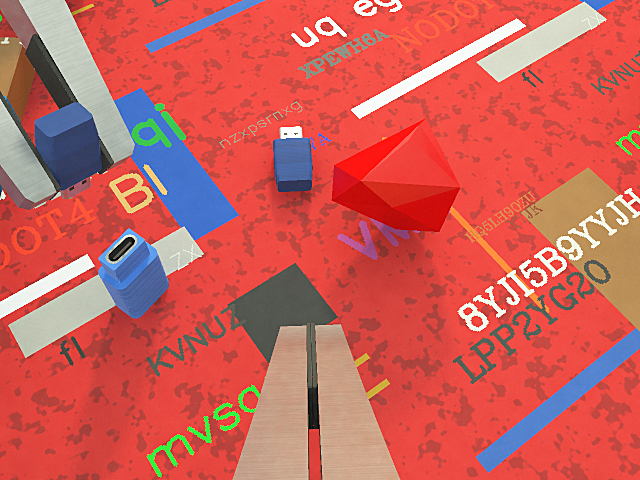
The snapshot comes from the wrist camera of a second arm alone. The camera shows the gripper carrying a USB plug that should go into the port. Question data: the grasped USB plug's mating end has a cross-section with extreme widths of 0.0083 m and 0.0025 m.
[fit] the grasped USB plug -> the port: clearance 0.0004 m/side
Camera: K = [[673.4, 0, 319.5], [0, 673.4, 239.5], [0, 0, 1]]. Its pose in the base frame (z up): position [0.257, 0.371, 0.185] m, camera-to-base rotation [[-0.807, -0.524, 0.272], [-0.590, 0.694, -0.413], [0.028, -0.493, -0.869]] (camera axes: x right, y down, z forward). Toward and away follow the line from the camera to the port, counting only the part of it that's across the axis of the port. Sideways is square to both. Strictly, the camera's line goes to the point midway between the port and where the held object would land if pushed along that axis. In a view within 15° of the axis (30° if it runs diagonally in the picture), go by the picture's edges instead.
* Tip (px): (76, 191)
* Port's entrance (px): (121, 249)
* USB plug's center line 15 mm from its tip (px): (69, 149)
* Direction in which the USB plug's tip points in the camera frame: [-0.16, 0.60, 0.78]
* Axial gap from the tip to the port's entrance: 20 mm
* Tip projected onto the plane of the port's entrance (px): (96, 229)

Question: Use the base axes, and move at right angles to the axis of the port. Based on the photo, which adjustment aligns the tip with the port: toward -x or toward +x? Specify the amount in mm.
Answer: 10 mm -x

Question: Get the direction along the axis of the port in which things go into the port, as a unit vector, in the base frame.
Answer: [0.00, 0.00, -1.00]

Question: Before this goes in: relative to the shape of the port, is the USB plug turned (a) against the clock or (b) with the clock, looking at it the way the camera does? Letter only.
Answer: b

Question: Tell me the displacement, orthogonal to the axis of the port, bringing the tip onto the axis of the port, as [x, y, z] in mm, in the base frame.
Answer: [-10.0, 0.2, 0.0]

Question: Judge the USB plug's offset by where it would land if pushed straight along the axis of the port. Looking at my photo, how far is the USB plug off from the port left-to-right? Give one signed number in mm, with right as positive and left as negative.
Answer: -4 mm

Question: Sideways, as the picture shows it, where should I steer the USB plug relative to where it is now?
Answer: Further right

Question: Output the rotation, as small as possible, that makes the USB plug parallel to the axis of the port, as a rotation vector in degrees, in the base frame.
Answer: [-11, 2, 0]

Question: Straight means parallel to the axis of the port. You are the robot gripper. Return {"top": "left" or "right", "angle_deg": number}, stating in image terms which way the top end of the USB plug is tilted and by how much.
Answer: {"top": "right", "angle_deg": 10.9}

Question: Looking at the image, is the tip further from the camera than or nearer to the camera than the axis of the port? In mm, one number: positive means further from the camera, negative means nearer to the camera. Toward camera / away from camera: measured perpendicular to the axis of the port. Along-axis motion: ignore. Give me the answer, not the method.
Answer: 9

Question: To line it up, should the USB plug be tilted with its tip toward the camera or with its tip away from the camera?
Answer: Tilt it 3.0° with its tip away from the camera.

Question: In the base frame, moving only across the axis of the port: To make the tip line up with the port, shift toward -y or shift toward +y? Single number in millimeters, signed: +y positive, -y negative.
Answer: 0
